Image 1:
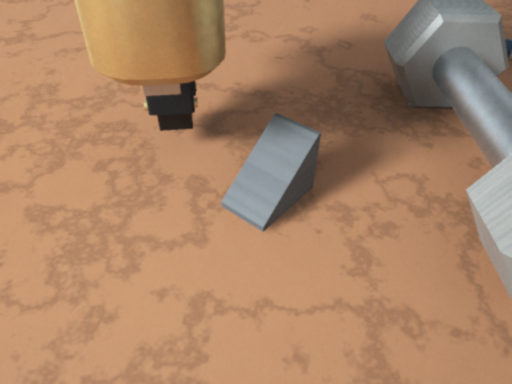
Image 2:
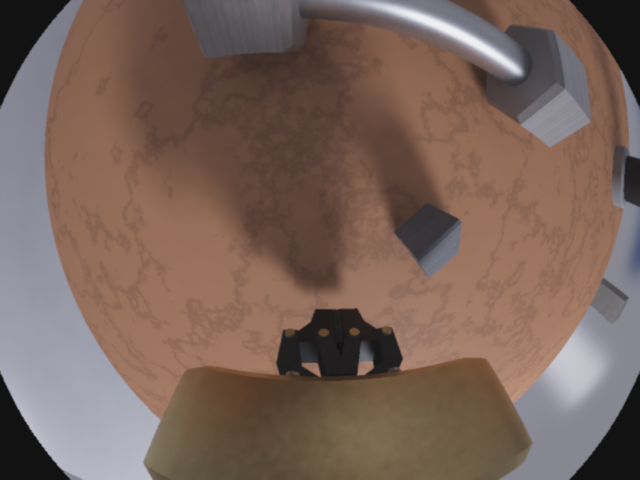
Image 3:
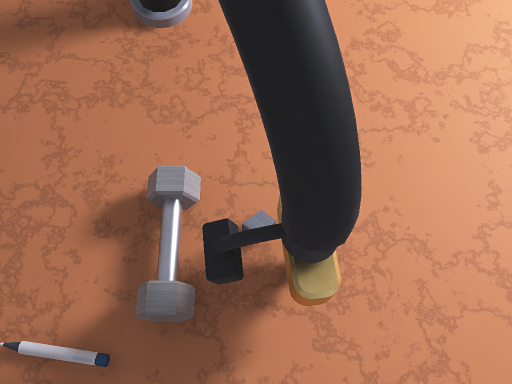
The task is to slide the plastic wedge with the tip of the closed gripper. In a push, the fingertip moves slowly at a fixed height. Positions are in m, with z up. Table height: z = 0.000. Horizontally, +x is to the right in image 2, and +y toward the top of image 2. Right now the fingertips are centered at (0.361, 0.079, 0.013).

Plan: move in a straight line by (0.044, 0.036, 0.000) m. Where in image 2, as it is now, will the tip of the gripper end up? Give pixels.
(424, 261)

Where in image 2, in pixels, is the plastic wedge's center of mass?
(432, 243)

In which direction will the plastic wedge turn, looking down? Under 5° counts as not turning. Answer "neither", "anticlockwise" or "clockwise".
anticlockwise
